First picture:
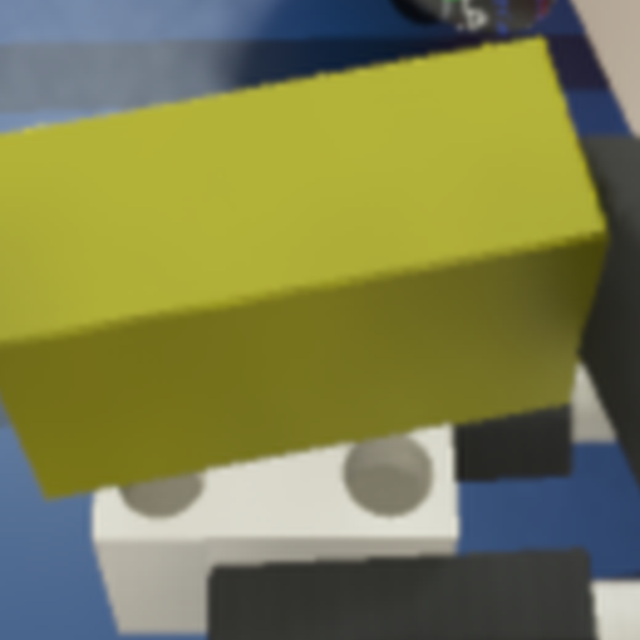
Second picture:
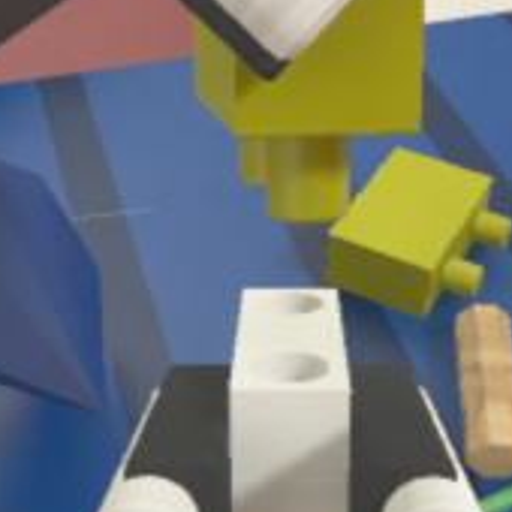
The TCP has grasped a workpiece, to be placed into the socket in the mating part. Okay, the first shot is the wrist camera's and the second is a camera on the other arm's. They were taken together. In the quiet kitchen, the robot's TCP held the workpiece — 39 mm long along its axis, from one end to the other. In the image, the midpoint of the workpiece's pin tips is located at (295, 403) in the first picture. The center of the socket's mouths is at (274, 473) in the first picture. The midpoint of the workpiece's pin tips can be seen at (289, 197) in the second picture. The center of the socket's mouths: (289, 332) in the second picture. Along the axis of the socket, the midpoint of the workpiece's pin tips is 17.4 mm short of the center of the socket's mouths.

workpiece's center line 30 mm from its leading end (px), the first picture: (280, 246)
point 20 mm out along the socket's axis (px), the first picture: (272, 391)
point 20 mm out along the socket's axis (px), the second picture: (289, 172)
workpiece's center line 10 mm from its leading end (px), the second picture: (288, 110)
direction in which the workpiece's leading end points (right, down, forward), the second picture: [0.01, 0.96, 0.28]
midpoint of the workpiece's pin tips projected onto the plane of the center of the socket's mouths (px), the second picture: (289, 338)
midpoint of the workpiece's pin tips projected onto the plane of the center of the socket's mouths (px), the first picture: (294, 474)
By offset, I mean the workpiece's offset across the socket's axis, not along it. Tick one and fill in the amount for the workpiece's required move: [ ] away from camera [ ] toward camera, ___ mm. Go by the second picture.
Away from camera, 2 mm
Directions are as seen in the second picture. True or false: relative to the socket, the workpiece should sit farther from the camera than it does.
True
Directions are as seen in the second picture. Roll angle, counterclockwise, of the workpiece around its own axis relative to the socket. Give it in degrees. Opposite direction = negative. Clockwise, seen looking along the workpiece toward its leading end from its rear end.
10
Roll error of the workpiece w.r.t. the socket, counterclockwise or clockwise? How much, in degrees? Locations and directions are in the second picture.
counterclockwise, 10°
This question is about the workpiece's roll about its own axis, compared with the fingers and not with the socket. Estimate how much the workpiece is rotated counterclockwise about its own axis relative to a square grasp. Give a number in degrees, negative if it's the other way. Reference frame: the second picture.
10
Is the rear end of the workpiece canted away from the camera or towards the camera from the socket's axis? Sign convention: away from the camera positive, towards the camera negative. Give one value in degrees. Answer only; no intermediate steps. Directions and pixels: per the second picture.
2
